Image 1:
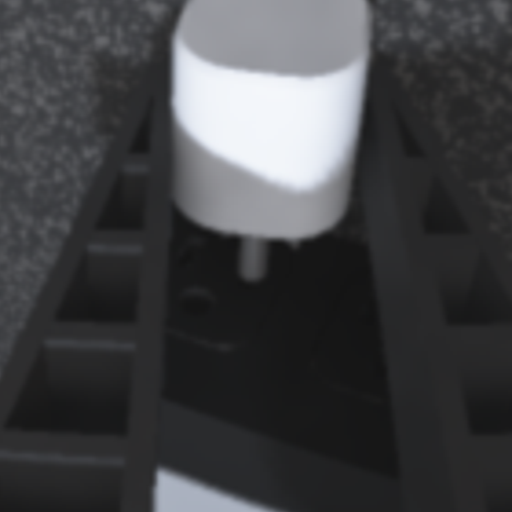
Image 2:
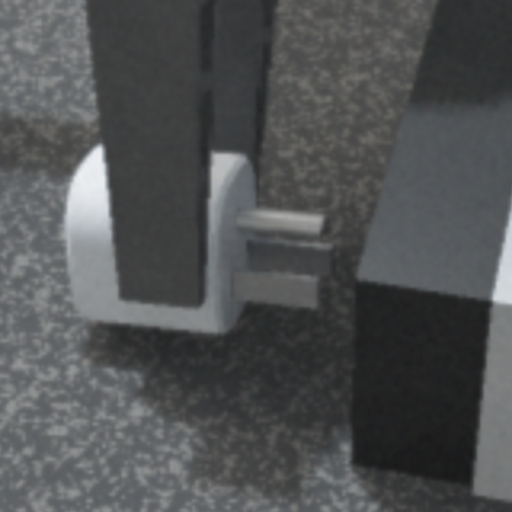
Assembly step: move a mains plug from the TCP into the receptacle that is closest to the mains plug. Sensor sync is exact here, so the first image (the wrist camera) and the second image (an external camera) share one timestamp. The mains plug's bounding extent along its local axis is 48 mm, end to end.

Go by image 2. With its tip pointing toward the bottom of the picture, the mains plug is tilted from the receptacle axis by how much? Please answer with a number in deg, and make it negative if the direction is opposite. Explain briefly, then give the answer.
Tip at (326, 254)
30 mm back along its center line: (178, 238)
If it were straight, that would be at (177, 230)
The difference has a component of 8.0 px toward the bottom of the picture
At about 5.05 px/mm, that's 8.0 / 5.05 = 1.6 mm
Its back end leans asin(1.6 / 30) = 3° that way, so its tip points toward the top of the picture
=> -3

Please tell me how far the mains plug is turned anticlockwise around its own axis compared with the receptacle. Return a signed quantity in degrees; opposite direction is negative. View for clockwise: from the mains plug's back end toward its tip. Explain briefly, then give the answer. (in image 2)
Across its tip, its midline runs from (325, 217) to (326, 290)
Matched to the receptacle, that would run from (323, 222) to (328, 284)
So it's rolled about 13° anticlockwise
=> 13

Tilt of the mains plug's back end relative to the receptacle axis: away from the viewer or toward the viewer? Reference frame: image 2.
away

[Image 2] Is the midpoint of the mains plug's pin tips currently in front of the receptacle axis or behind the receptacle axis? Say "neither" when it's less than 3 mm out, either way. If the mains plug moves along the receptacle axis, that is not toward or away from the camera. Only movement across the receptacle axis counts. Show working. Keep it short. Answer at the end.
Image 2: tip at (326, 254), receptacle at (378, 295)
Image 1: tip at (257, 250), receptacle at (209, 279)
Let g be the gap along the axis, d the offset away from image 2's camera, and s the offset downward in image 2
s ≈ -6.4 mm
In image 2 it looks 11.3 mm out along the axis: 0.99 g - 0.11 d = 11.3
In image 1 it looks 8.5 mm across the axis (right is positive): 0.93 d - 0.36 s = 8.5
Solving: g = 12.2 mm, d = 6.7 mm
=> behind
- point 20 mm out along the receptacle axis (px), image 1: (210, 205)
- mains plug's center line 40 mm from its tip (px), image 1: (273, 63)
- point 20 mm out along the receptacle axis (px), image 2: (276, 279)
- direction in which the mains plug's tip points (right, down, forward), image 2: [0.97, 0.09, -0.20]
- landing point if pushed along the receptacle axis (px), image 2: (387, 263)
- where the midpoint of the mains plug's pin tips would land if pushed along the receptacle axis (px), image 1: (254, 293)

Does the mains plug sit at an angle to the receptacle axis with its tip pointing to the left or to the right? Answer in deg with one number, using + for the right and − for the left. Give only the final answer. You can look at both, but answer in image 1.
-2
